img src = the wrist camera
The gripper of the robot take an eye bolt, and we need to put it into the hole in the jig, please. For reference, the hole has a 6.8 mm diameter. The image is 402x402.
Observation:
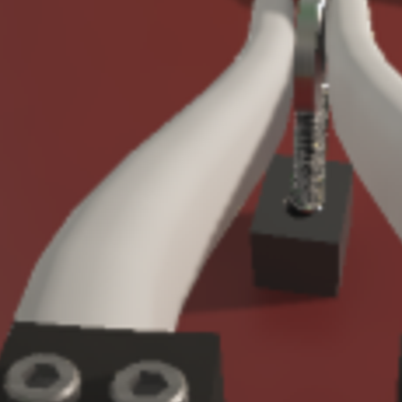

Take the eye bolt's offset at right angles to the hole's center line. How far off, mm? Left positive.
-1.5 mm

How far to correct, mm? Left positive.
1.5 mm

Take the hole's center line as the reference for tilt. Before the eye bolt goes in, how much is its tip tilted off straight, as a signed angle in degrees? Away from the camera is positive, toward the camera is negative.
-10°

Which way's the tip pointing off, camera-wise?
Toward the camera.

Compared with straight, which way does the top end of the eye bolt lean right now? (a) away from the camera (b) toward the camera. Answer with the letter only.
a

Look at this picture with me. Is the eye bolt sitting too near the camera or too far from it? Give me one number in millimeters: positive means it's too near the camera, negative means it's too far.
+16.6 mm

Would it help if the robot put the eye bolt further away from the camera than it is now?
Yes

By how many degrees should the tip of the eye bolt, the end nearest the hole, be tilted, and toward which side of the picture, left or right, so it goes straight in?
2° to the right
